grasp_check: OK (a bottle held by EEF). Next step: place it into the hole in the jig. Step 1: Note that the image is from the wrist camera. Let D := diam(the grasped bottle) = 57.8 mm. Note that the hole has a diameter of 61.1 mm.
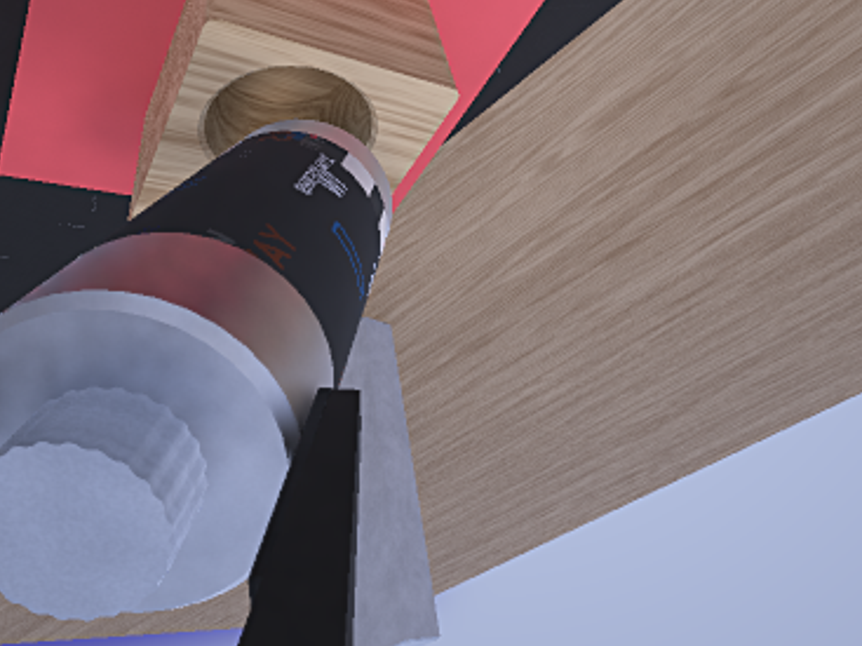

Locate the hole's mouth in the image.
(291, 133)
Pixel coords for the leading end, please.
(305, 203)
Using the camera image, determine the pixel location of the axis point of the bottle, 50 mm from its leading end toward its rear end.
(258, 268)
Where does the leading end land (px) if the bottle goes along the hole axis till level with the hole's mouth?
(300, 122)
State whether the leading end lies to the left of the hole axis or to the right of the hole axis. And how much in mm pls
right, 3 mm
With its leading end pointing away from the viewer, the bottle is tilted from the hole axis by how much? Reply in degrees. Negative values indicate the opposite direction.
31
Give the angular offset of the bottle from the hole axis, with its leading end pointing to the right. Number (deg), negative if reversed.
15
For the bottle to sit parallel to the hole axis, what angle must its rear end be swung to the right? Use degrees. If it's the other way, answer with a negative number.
15
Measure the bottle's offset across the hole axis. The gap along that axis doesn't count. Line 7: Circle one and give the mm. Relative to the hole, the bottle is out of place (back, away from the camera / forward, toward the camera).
Forward, toward the camera, 5 mm
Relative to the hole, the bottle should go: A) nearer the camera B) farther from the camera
B
